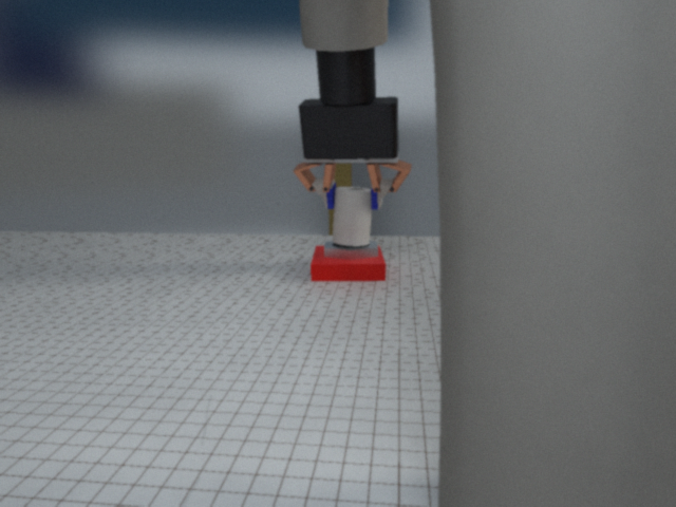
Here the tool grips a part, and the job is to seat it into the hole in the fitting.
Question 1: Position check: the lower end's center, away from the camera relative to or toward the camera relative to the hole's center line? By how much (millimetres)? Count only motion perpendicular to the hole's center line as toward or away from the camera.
Can't tell exactly from this view: somewhere between 16.0 mm toward and 8.0 mm away. I'd look again from closer, or from another side.
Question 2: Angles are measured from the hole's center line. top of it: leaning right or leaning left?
right
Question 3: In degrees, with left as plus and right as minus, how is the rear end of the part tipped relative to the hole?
-4°
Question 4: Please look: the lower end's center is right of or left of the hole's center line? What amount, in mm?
0.0 mm
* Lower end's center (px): x=350, y=241
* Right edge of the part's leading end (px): x=369, y=243
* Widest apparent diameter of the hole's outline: 38 px
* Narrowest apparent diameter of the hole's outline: 7 px
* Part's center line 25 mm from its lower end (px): x=352, y=218
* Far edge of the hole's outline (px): x=350, y=240
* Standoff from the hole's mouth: 2.8 mm
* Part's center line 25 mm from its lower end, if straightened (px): x=350, y=218
